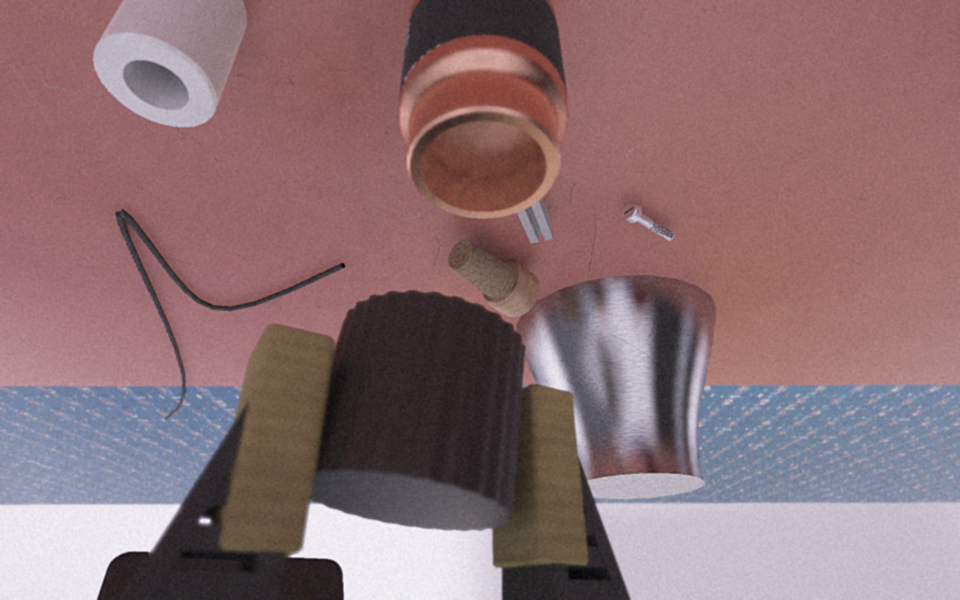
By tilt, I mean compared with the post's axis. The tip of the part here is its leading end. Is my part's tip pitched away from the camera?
Yes.
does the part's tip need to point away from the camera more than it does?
no
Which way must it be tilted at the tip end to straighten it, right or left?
left
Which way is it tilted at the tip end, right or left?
right
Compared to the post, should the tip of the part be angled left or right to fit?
Left.
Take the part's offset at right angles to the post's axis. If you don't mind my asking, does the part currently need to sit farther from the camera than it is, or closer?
closer
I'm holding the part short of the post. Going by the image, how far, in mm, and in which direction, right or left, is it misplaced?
8.5 mm, left
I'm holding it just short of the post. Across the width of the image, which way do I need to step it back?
To the right.
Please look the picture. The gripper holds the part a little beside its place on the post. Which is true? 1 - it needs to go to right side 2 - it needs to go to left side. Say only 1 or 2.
1
